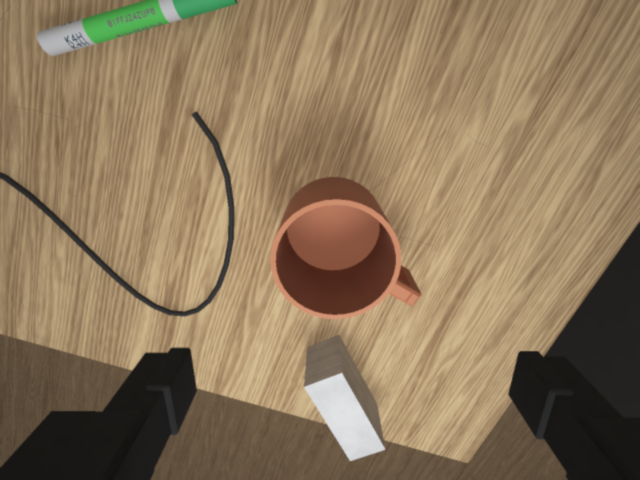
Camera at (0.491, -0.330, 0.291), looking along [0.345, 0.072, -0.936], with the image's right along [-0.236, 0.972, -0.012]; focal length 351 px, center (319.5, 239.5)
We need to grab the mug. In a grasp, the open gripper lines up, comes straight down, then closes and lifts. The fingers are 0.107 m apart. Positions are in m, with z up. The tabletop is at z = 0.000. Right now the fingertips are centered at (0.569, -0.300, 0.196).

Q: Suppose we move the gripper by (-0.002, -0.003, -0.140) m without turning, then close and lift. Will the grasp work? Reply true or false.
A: true

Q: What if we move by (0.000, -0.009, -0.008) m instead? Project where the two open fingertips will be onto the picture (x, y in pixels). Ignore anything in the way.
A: (178, 349) and (478, 352)

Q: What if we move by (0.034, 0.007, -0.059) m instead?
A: (238, 345) and (441, 347)

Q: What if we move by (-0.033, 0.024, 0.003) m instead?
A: (280, 309) and (638, 312)

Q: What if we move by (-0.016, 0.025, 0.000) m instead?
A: (277, 347) and (605, 350)

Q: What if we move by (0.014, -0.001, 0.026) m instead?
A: (153, 472) and (534, 478)

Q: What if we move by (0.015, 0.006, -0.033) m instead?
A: (229, 346) and (472, 349)

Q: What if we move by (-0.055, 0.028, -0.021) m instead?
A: (314, 221) and (627, 222)

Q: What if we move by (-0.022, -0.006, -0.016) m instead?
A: (200, 288) and (499, 290)
